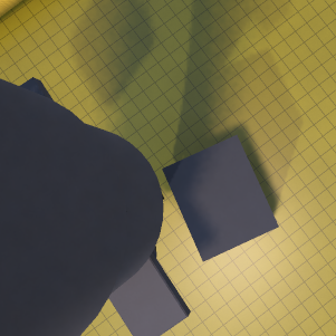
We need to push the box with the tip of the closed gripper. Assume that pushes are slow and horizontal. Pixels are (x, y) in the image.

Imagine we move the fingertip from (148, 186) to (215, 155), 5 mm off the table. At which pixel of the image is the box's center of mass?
(223, 195)

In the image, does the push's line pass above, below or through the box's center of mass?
Above it

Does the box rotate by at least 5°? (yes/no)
yes
